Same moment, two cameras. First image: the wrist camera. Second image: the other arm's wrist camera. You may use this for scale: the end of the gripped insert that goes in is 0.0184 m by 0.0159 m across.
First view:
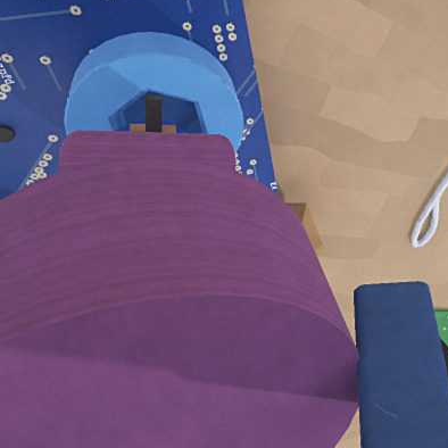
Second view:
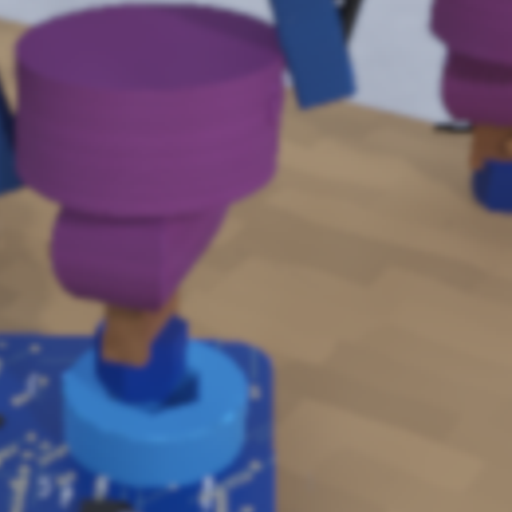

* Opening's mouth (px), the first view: (161, 129)
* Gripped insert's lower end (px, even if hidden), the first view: (153, 144)
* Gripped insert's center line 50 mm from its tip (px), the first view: (155, 319)
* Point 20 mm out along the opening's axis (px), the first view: (164, 184)
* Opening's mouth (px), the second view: (154, 384)
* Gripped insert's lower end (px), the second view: (140, 385)
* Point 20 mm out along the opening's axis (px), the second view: (155, 298)
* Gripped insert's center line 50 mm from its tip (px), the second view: (146, 147)
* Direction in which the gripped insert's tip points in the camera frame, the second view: [0.04, 0.86, 0.52]
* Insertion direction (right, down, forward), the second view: [0.06, 0.82, 0.57]
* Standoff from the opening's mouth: 1 mm
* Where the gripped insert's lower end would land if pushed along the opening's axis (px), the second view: (140, 390)
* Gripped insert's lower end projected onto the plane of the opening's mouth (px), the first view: (153, 141)
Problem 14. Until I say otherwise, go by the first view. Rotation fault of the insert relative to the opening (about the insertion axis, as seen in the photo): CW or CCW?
CW
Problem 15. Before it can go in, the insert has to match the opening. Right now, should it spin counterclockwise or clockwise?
counterclockwise
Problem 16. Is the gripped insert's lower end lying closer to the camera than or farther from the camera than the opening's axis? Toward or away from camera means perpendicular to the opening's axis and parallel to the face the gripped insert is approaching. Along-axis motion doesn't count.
Farther
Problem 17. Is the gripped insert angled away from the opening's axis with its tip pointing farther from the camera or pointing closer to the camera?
Farther
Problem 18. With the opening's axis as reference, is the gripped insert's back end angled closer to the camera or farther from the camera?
Closer
